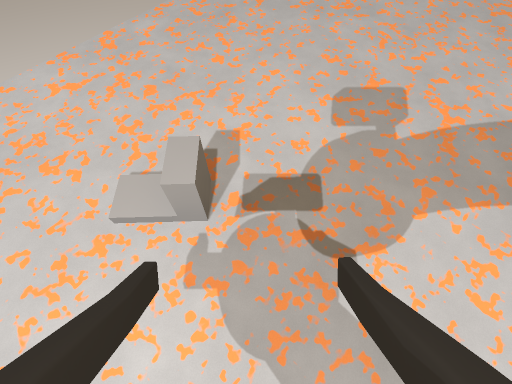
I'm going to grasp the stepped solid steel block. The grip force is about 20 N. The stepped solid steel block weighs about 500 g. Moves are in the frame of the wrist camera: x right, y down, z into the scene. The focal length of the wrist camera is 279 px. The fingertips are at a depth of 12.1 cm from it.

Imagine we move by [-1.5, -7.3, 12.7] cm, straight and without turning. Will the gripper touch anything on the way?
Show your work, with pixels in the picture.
Path of the gripper's tip: [248, 274] to [235, 150]
Height above the table: 7.6 cm to 0.5 cm
After 6.5 cm, a finger hits the stepped solid steel block at [170, 188].
Answer: Yes.
